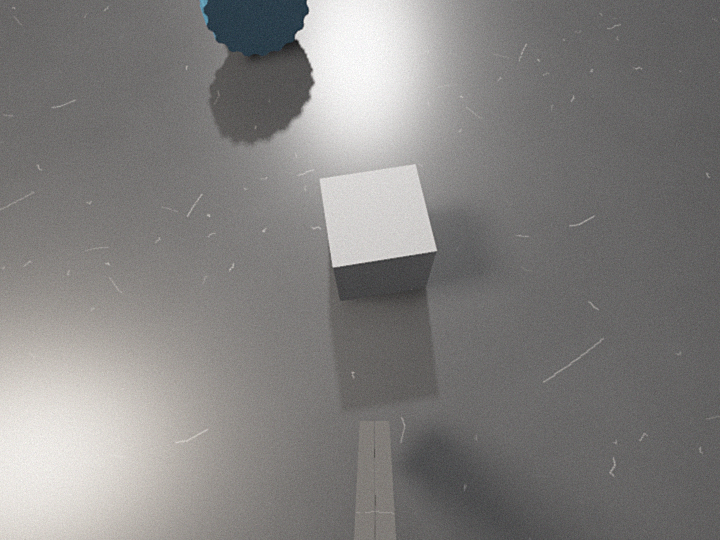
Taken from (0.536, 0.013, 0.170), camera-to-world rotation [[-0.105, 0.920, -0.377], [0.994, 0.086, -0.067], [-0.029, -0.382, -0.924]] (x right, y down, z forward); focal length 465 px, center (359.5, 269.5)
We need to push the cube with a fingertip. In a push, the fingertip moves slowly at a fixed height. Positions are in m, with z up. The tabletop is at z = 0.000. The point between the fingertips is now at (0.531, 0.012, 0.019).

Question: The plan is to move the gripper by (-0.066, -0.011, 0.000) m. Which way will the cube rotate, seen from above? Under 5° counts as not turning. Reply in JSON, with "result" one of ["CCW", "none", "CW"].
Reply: {"result": "CW"}
